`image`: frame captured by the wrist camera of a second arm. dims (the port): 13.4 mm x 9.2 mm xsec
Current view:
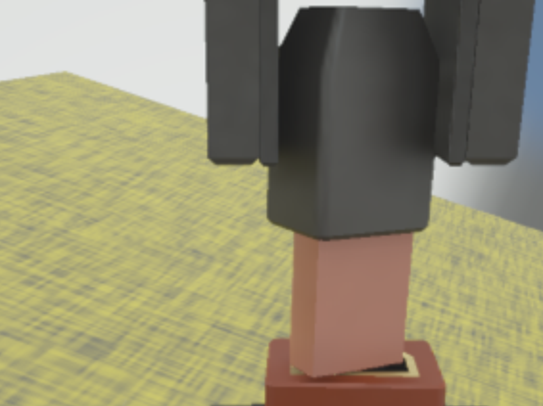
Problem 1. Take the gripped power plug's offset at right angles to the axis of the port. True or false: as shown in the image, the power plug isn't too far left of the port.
False
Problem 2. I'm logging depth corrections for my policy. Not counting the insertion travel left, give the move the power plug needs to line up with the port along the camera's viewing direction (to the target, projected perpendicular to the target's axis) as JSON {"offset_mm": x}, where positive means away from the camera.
{"offset_mm": 1.3}
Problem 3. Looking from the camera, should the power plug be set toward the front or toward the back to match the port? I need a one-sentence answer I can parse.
It should be set toward the back.
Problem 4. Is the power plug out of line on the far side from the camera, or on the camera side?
On the camera side, 1.3 mm.
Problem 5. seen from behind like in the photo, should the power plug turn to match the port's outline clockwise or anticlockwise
clockwise
